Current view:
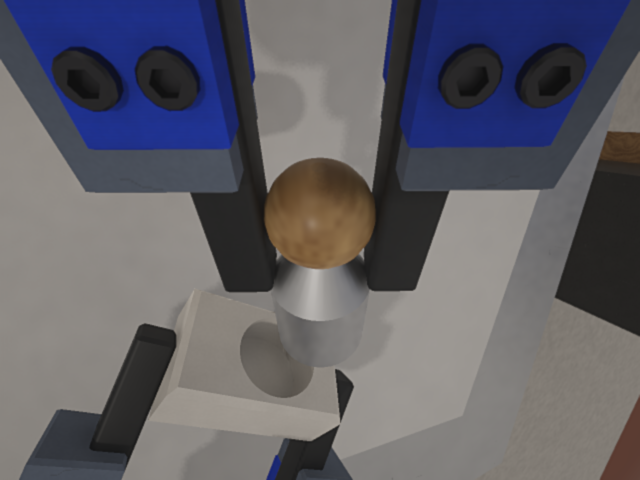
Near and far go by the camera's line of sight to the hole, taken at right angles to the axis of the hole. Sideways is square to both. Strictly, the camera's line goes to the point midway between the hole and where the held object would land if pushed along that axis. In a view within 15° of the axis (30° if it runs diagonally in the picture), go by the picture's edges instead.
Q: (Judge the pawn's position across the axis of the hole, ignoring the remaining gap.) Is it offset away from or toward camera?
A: Away
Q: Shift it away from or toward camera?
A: Toward
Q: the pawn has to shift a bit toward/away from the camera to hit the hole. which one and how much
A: toward, 2.9 mm
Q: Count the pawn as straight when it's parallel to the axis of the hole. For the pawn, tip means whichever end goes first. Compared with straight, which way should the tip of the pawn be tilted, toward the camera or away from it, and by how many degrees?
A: Toward the camera, 25.6°
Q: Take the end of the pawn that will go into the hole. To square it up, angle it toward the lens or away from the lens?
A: Toward the lens
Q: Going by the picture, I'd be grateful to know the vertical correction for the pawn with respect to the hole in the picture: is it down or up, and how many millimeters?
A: Up, 2.3 mm
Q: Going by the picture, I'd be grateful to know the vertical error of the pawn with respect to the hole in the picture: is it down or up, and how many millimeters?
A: Down, 2.3 mm
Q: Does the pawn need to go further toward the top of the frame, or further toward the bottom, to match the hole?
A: Further toward the top
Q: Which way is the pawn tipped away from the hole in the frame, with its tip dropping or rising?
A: dropping
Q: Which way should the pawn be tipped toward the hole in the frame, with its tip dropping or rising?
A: rising
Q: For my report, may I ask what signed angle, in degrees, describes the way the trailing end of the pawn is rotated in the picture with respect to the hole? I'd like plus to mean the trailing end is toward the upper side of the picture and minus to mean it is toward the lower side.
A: +22.1°
